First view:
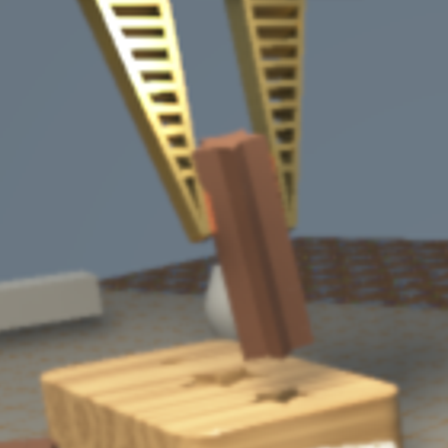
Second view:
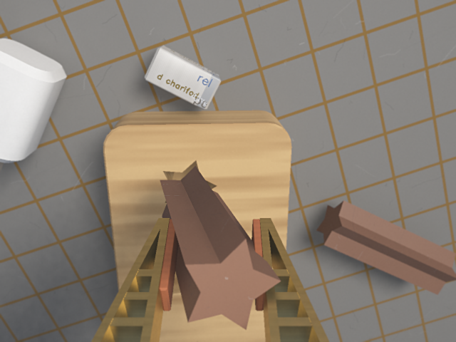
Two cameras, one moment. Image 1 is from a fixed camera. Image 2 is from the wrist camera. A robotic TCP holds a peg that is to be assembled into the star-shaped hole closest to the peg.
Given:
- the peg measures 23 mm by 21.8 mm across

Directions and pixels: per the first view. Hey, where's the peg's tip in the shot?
(277, 348)
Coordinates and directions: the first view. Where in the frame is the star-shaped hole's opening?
(279, 396)
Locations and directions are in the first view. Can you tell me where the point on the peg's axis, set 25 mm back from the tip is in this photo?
(259, 275)
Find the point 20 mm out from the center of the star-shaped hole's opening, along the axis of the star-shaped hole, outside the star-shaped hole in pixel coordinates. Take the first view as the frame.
(272, 335)
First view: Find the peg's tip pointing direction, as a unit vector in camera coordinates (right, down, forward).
[0.16, 0.90, 0.40]
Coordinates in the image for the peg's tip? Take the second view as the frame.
(186, 195)
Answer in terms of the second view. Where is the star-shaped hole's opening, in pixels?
(187, 186)
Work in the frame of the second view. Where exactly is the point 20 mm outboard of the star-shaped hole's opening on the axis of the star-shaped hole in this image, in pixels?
(186, 207)
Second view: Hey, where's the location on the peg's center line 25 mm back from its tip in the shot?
(197, 219)
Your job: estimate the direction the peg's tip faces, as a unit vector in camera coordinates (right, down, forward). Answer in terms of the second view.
[-0.23, -0.25, 0.94]
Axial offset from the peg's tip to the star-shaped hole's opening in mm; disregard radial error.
16.2 mm
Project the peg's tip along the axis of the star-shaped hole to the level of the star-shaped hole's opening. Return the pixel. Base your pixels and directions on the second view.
(187, 180)
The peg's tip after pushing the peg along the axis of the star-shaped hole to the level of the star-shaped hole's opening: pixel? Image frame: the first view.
(283, 398)
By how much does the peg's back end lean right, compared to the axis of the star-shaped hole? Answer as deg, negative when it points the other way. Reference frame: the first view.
-7
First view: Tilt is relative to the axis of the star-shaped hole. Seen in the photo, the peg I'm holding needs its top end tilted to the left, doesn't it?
No
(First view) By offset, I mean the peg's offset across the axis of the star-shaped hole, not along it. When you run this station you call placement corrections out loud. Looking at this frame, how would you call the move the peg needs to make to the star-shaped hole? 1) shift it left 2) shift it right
1
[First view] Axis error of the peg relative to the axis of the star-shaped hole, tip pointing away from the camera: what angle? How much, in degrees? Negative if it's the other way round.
9
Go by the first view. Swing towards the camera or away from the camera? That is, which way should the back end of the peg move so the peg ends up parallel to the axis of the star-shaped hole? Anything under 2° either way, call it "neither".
Away
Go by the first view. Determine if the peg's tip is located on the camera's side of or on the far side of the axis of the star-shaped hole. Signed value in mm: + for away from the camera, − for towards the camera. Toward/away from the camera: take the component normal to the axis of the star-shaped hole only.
-2.7
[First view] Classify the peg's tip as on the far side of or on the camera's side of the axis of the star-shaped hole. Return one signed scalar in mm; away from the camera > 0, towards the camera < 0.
-2.7
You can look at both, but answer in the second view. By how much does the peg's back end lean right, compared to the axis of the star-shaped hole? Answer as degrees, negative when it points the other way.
9
